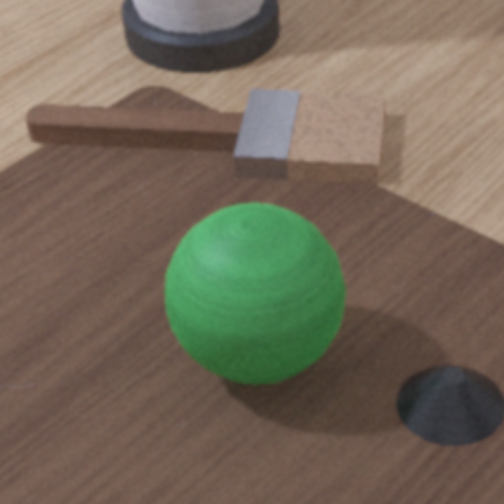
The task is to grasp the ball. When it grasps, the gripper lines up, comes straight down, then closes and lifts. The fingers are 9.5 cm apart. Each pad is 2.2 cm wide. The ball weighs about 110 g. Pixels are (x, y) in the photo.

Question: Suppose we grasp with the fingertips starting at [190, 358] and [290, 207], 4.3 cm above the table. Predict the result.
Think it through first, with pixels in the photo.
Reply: Way in: clear.
The fingers overlap it by 2.8 cm from their tips.
Width at the pads: 6.8 cm
Once gripped, the pads press on it about 10° from head-on.
Weight: about 110 g
Center of mass: [255, 294], 0.4 cm horizontally from the middle of where it's gripped
The pads can hold that.
Answer: It's held firmly, and lifts cleanly.
